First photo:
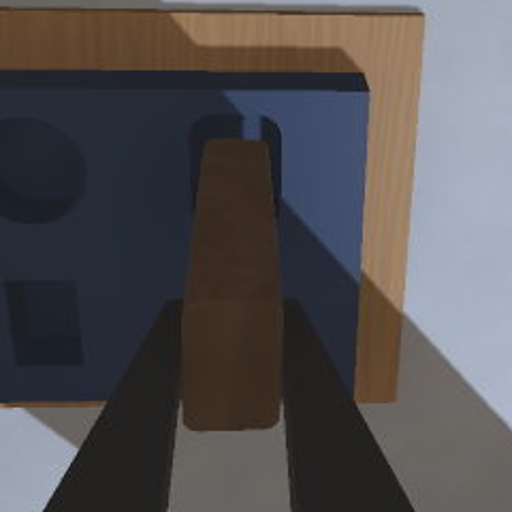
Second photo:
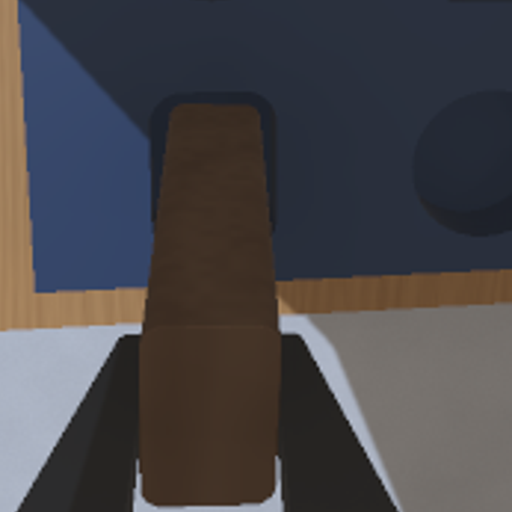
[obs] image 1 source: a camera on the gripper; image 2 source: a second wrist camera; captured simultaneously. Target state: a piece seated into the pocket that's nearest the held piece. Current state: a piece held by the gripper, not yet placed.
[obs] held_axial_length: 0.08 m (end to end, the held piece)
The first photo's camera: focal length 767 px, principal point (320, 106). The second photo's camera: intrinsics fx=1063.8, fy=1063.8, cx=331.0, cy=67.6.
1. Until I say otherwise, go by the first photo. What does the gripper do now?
Swing the piece's back end 2° left and 3° away from the camera, pivoting on its tip. Then push it straight in.
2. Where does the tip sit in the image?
(235, 184)
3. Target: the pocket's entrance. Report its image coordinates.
(235, 172)
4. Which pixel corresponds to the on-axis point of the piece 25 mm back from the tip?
(234, 225)
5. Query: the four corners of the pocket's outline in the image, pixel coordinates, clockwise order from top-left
(187, 114), (281, 114), (280, 227), (191, 227)
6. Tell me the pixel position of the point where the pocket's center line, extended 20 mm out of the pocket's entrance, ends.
(231, 206)
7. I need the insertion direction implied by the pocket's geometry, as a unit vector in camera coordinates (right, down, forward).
[-0.05, -0.35, 0.93]
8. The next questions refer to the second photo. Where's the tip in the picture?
(214, 167)
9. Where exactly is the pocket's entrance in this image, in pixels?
(214, 174)
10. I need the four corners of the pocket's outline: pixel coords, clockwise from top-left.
(148, 93), (277, 90), (276, 250), (152, 256)
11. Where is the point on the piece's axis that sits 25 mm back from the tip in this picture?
(213, 223)
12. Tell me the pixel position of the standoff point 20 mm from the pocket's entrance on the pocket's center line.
(218, 213)
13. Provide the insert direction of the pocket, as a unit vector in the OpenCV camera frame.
[-0.14, -0.26, 0.96]
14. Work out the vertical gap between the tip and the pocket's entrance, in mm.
2.5 mm
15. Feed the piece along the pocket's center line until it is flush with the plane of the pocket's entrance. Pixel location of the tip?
(213, 163)
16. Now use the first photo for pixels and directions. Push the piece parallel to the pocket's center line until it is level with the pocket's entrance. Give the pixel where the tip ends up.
(235, 180)
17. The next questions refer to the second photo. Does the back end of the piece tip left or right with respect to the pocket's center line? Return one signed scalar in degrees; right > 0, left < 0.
-3
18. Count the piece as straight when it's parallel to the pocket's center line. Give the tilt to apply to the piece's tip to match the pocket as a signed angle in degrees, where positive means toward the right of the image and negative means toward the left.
-3°
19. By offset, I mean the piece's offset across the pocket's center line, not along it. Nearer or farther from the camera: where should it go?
farther
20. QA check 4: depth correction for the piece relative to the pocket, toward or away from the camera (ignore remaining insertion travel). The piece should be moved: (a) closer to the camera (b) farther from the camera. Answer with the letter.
b
